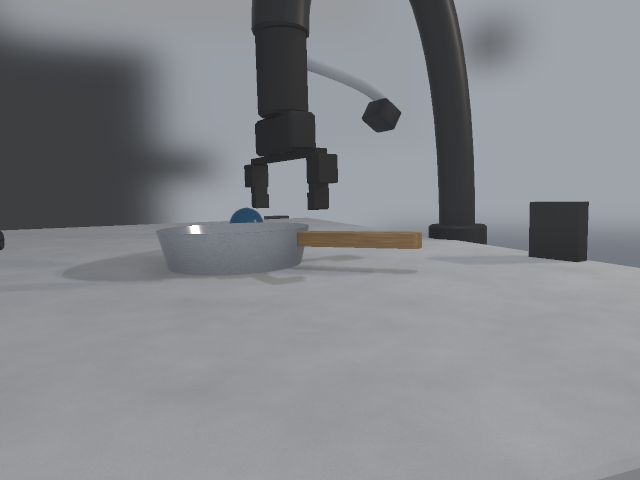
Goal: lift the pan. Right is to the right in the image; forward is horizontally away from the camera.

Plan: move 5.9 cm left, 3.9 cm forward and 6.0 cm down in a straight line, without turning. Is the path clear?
No
